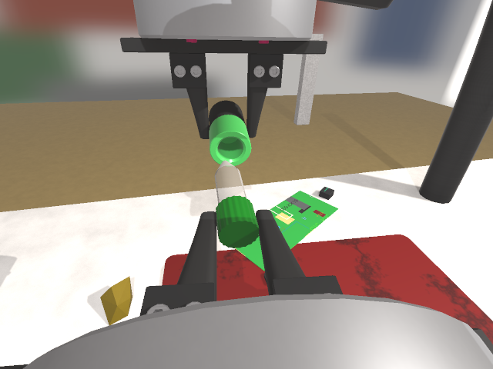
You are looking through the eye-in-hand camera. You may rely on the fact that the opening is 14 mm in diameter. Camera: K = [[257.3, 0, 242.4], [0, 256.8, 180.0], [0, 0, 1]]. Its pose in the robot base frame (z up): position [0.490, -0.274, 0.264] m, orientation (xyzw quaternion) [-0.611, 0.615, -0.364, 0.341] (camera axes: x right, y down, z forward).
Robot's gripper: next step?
Swing the held vial's rear end 3 deg left, pivoting on its tip. Move the held vial 4 mm right and 5 mm farther from the camera. Then guide it straight in.
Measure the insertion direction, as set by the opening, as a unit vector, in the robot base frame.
[0.99, 0.10, 0.13]
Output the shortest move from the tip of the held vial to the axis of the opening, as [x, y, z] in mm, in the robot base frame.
[1.0, -4.1, -4.4]
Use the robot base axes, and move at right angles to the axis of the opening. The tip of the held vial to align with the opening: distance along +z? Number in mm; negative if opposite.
-4
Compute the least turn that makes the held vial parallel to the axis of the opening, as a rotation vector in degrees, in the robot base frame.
[0, 0, -3]
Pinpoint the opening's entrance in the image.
[230, 149]
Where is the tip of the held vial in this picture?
[225, 162]
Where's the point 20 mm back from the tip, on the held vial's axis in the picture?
[230, 190]
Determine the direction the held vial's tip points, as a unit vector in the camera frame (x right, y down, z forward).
[-0.16, -0.62, 0.77]
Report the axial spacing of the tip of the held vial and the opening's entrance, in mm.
19
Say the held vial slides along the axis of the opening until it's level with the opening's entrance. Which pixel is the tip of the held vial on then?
[222, 142]
